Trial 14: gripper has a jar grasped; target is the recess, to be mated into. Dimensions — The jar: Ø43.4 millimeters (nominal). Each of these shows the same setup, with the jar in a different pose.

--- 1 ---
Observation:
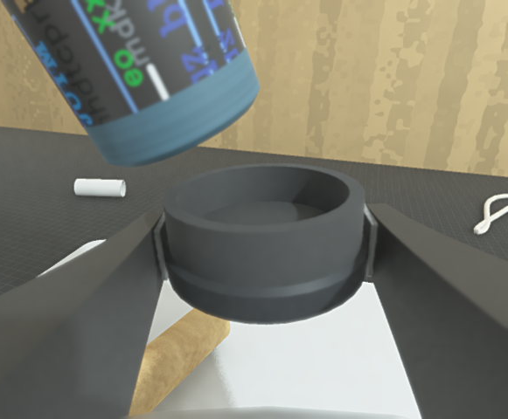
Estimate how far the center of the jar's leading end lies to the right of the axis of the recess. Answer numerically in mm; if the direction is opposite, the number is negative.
-19.3
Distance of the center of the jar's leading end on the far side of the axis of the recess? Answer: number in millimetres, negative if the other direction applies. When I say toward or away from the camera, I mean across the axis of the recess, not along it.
0.9
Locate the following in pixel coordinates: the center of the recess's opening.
(261, 189)
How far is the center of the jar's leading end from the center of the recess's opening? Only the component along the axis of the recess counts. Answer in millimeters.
18.8 mm

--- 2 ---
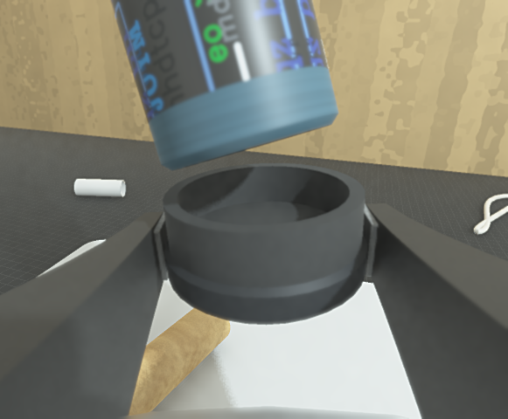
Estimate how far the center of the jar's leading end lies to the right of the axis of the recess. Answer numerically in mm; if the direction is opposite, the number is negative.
-2.4
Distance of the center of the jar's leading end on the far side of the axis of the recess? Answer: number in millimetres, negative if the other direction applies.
-7.4
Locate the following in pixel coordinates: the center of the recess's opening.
(261, 189)
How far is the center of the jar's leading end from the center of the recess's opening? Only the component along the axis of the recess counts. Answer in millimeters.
13.4 mm

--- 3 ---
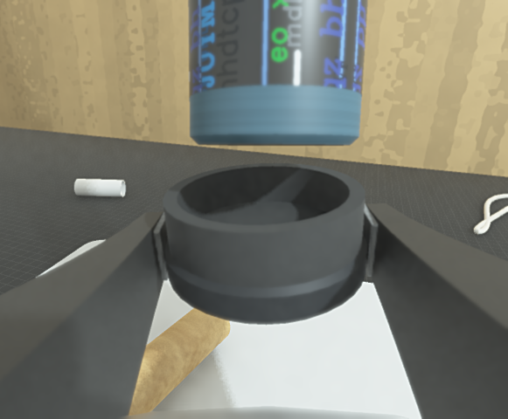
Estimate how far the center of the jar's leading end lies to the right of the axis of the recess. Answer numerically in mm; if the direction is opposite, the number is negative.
3.3
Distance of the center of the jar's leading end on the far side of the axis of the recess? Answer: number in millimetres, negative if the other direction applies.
1.1
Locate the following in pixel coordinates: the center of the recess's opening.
(261, 189)
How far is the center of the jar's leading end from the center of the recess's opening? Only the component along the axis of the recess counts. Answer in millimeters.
12.0 mm
